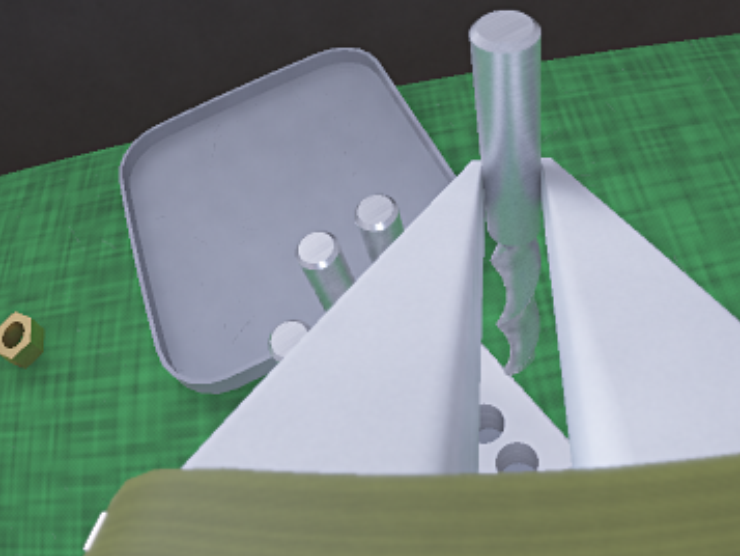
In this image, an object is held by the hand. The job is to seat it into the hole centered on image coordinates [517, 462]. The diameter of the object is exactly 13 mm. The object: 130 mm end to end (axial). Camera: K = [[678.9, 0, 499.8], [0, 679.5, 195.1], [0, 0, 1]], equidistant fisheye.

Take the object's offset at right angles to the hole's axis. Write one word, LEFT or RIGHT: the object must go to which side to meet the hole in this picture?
LEFT
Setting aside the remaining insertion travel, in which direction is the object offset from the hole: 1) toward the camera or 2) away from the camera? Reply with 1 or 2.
2
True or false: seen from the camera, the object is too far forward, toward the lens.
False
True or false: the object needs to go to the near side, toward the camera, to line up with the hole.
True
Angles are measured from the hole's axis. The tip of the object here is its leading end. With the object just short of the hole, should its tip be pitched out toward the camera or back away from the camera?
Back away from the camera
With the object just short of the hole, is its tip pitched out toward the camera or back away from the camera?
Out toward the camera
